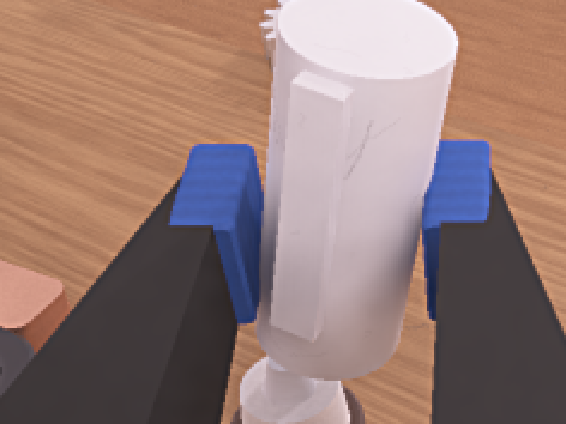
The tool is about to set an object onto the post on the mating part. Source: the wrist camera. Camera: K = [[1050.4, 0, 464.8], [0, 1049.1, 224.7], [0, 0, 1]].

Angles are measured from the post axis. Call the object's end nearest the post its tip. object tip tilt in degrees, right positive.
-11
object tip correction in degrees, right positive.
11
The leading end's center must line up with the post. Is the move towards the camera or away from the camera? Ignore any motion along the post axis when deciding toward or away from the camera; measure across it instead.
away
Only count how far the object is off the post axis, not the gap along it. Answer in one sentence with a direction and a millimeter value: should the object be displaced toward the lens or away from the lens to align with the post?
It should be displaced 4 mm away from the lens.
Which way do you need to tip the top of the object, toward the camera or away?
away
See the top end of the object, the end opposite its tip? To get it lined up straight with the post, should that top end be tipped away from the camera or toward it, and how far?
Away from the camera, 3 degrees.
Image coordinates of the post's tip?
(284, 358)
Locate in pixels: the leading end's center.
(328, 327)
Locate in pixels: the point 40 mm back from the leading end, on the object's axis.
(363, 68)
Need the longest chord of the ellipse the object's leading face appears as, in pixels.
145 px
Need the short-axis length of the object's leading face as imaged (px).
102 px
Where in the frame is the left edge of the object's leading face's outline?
(255, 330)
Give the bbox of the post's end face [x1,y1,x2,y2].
[267, 346, 301, 371]
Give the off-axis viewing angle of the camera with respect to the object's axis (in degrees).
45°
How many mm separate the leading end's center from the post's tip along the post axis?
8 mm
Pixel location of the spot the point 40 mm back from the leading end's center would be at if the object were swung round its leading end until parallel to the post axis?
(290, 62)
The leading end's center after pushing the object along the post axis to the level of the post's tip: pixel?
(333, 369)
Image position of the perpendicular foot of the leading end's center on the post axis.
(277, 317)
